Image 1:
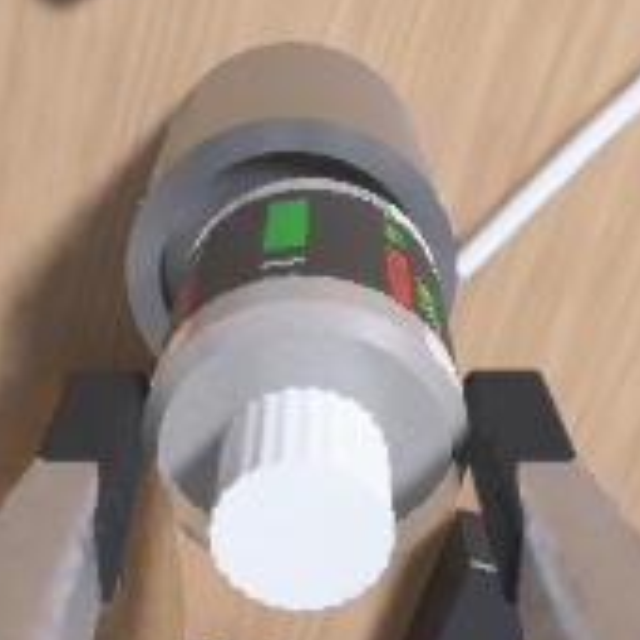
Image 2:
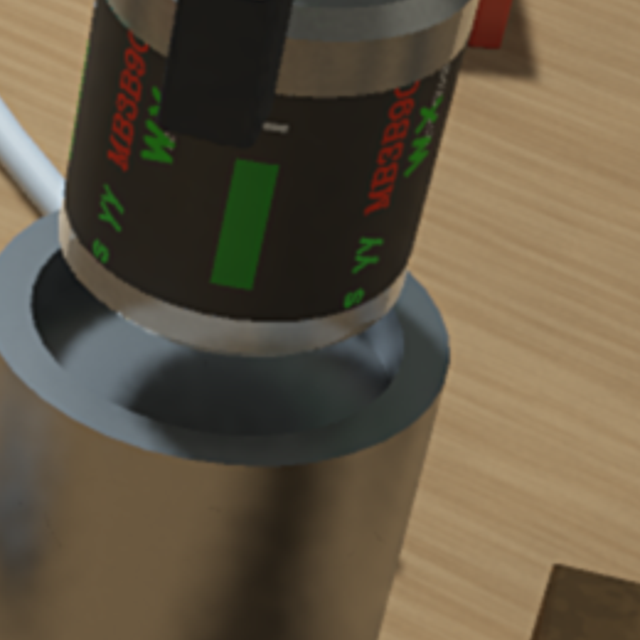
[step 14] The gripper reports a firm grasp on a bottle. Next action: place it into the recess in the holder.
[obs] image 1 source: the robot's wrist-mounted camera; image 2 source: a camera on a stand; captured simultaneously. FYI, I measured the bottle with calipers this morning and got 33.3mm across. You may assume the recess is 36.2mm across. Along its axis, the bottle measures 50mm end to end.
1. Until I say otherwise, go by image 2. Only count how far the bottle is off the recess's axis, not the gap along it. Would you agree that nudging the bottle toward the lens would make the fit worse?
No
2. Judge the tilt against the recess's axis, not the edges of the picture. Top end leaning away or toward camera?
toward
